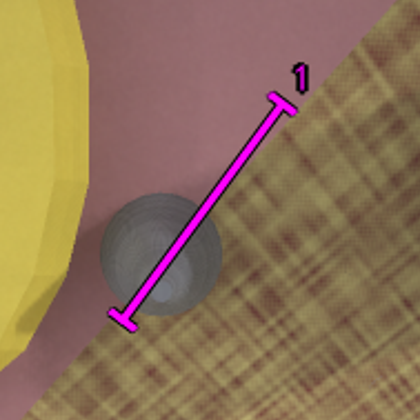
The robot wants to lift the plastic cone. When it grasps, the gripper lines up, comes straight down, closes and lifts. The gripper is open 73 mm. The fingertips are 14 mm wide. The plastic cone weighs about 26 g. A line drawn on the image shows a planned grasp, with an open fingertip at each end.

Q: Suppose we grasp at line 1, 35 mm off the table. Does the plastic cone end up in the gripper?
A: Yes.
